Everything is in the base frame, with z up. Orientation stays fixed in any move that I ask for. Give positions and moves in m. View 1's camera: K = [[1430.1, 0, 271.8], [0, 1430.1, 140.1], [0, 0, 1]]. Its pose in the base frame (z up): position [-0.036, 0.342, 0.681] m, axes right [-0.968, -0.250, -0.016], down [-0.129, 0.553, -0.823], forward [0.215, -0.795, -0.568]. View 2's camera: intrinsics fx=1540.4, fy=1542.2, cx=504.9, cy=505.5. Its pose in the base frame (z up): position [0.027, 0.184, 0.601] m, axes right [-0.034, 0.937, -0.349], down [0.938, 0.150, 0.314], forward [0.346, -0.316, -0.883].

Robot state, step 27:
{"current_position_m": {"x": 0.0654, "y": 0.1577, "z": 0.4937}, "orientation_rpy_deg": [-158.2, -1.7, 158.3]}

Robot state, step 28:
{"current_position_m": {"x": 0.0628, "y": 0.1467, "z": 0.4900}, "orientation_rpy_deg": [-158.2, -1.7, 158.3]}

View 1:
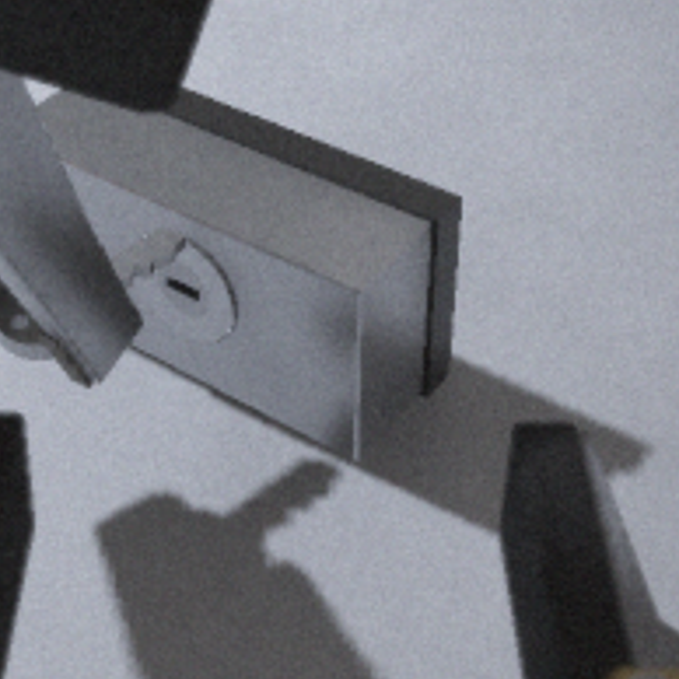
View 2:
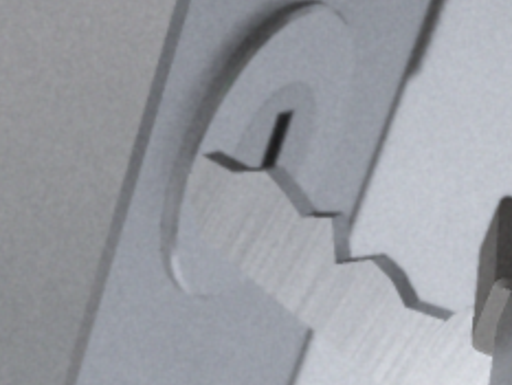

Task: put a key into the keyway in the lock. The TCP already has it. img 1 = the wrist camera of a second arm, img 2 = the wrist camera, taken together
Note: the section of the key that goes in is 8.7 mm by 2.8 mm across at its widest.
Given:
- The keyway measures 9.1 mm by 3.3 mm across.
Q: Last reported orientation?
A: [-158.2, -1.7, 158.3]

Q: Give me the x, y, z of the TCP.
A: {"x": 0.0628, "y": 0.1467, "z": 0.4900}
